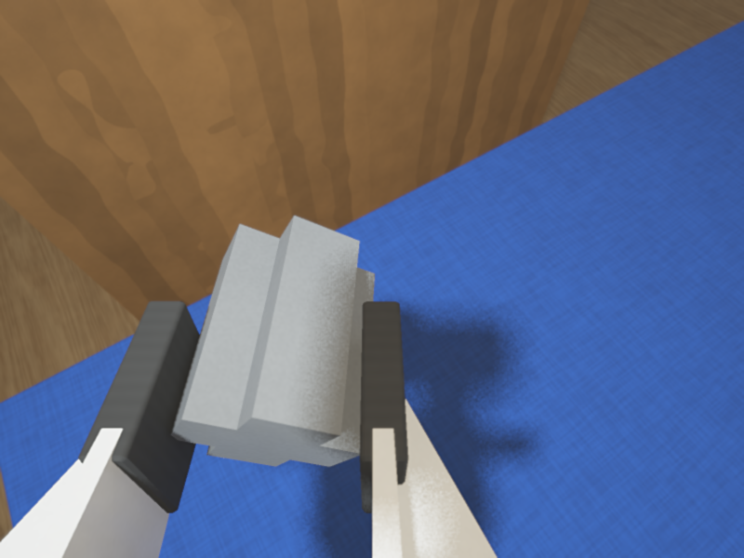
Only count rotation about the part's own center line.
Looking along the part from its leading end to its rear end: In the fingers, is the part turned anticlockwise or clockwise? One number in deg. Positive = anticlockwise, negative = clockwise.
+29

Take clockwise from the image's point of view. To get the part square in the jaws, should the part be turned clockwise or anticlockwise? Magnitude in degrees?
anticlockwise, 29°

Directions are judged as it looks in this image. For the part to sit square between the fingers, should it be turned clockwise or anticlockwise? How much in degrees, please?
anticlockwise, 29°
